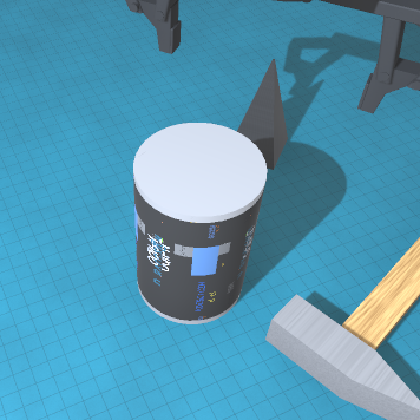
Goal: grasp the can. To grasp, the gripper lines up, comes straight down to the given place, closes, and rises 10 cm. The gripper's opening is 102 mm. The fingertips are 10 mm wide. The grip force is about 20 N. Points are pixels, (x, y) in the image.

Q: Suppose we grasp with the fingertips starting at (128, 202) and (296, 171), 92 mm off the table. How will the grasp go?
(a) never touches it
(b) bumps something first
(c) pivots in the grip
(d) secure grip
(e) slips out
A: d
